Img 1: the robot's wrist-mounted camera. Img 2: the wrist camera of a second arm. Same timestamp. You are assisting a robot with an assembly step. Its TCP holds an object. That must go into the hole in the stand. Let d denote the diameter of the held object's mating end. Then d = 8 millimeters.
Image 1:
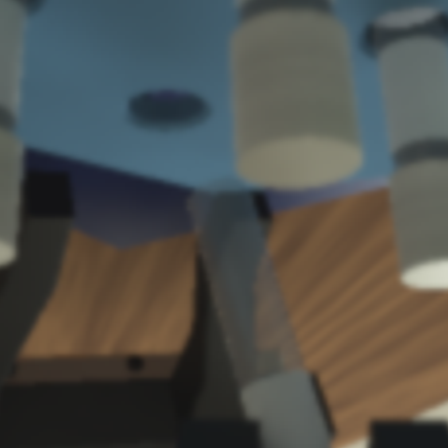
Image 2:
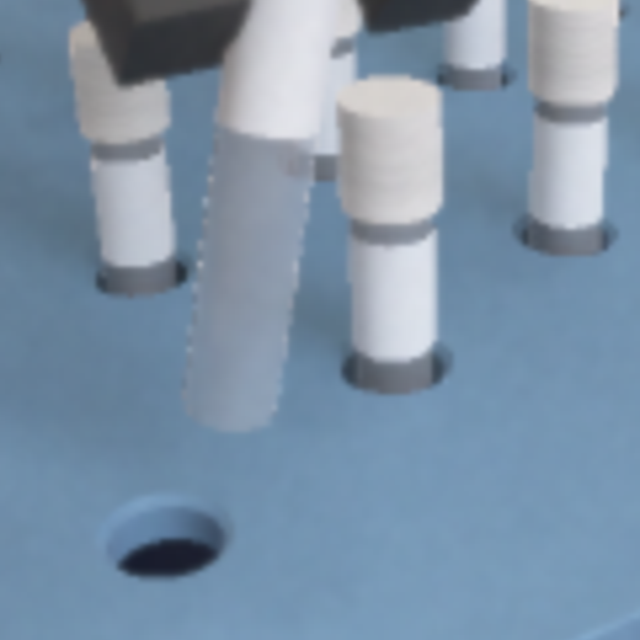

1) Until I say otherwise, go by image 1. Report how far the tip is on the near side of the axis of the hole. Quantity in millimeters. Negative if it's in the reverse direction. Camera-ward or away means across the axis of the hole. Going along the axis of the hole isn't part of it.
-0.7
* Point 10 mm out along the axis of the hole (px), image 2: (154, 440)
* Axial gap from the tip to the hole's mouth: 11.5 mm
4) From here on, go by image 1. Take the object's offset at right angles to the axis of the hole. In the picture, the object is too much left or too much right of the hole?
Too much right
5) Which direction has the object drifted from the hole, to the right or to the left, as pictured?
It has drifted to the right.
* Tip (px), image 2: (227, 412)
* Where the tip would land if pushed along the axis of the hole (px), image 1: (213, 112)
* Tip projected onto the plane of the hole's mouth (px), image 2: (236, 520)
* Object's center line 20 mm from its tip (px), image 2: (259, 186)
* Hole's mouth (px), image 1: (166, 111)
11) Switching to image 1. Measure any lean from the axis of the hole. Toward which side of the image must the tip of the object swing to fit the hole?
Right
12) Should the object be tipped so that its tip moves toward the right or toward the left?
Its tip should move toward the right.
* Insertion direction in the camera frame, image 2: [0.07, 0.77, 0.64]
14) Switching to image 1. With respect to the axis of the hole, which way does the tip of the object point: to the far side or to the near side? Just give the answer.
Far side
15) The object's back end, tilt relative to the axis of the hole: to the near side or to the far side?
Near side
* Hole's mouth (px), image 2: (165, 534)
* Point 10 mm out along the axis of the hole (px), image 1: (167, 180)
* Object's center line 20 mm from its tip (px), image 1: (261, 340)
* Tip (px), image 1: (216, 192)
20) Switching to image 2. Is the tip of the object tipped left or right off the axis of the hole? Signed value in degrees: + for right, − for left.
-12
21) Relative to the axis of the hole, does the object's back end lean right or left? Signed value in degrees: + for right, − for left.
12
